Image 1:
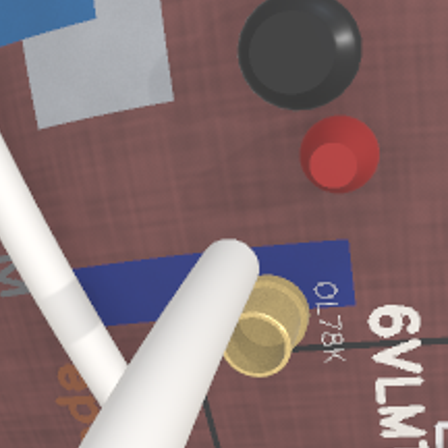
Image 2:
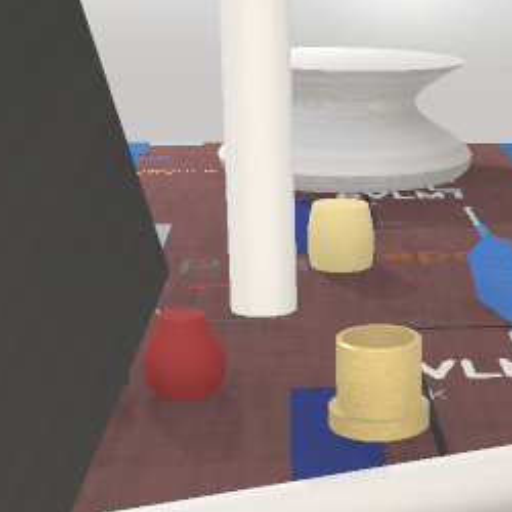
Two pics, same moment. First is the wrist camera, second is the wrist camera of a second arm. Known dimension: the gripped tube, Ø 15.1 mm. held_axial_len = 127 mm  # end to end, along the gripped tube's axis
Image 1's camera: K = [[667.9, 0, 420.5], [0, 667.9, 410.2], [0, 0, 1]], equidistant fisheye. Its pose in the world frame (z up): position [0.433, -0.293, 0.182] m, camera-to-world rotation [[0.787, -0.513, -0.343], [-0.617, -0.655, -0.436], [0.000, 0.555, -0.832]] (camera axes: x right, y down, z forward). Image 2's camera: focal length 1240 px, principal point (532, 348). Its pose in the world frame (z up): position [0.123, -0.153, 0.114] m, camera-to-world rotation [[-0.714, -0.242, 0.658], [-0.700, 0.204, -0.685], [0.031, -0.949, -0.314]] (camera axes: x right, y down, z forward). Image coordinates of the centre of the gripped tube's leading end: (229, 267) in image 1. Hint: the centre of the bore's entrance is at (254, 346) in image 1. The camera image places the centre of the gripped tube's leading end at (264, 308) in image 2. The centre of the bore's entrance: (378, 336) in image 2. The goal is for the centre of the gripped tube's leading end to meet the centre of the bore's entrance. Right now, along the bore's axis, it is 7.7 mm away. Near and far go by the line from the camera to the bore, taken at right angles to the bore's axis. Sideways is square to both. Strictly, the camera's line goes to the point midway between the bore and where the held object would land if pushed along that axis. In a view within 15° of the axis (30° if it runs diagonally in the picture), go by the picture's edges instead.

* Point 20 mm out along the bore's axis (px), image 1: (238, 383)
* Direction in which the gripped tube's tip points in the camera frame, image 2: [-0.03, 0.96, 0.28]
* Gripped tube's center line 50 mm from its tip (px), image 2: (257, 90)
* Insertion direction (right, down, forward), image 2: [-0.03, 0.95, 0.31]
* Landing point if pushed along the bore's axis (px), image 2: (265, 339)
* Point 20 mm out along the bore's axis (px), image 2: (378, 255)
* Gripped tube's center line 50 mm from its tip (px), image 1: (173, 368)
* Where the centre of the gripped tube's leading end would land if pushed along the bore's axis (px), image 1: (237, 256)
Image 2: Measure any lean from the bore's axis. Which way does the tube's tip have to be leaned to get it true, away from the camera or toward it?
Away
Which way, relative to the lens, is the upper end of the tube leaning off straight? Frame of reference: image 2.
Away from the lens
